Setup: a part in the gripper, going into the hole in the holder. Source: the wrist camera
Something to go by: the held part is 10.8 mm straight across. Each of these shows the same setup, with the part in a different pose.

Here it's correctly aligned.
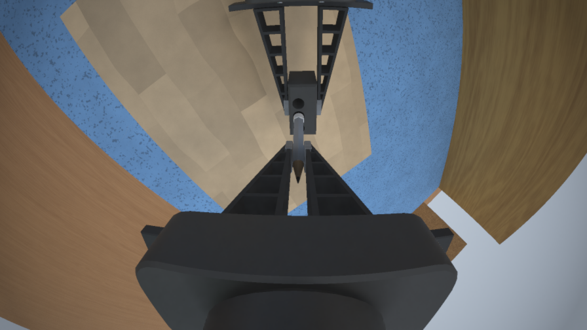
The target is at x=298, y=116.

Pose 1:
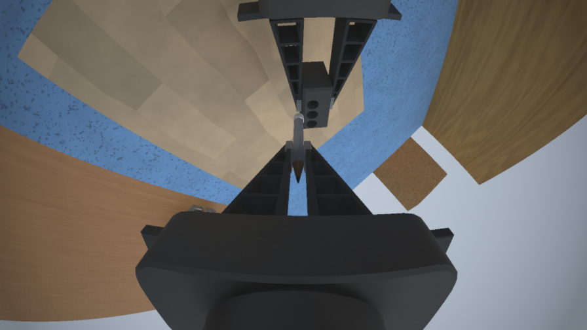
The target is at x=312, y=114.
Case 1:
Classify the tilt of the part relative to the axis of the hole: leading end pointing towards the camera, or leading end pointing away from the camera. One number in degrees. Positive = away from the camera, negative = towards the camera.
19
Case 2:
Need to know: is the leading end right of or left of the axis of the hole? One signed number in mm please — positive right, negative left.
-14.7
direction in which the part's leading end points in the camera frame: [0.02, -0.64, 0.77]

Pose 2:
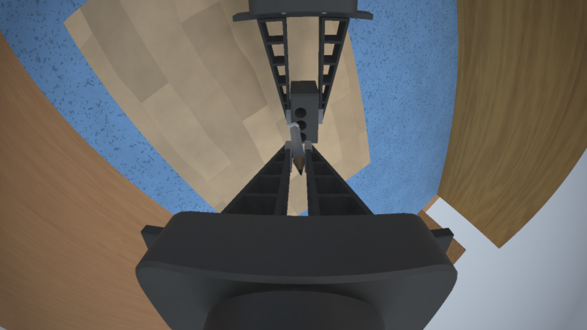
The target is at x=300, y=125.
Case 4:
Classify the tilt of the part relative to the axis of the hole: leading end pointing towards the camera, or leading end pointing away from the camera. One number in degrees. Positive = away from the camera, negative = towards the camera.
8
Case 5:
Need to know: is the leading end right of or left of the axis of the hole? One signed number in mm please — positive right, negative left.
-7.3
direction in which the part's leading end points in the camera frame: [-0.05, -0.48, 0.88]

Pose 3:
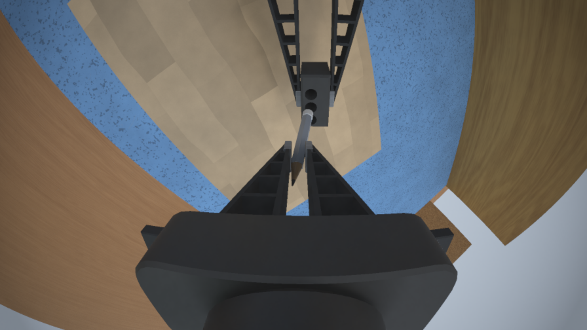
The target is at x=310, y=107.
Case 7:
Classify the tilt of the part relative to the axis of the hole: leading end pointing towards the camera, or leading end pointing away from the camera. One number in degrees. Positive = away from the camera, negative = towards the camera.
-4
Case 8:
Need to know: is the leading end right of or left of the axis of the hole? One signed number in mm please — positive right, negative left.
-2.9
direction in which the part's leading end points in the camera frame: [0.16, -0.70, 0.70]

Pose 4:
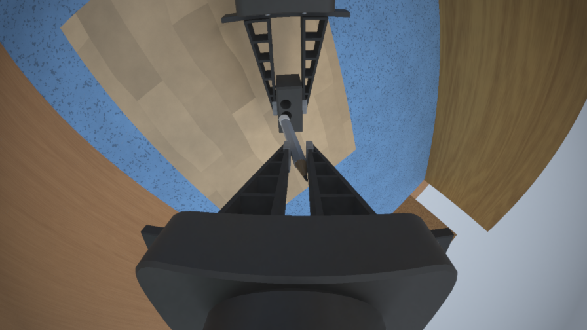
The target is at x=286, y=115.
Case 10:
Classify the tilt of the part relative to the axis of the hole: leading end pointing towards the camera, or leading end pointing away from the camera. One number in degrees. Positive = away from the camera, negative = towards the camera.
1
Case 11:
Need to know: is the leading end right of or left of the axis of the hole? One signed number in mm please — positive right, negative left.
-3.1
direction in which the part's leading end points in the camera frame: [-0.21, -0.61, 0.77]

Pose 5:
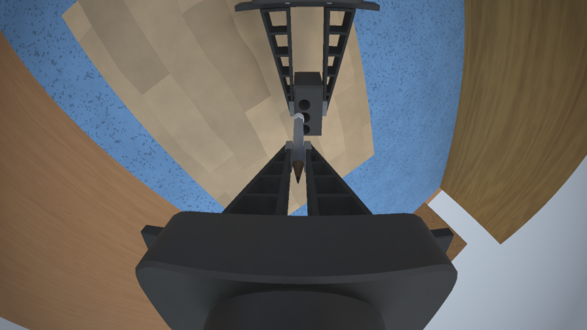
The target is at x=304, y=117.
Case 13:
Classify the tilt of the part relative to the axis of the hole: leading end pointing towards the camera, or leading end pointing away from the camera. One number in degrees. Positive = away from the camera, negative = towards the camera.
0
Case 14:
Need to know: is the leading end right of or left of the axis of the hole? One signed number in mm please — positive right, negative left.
-6.0
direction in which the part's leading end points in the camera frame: [0.02, -0.64, 0.77]
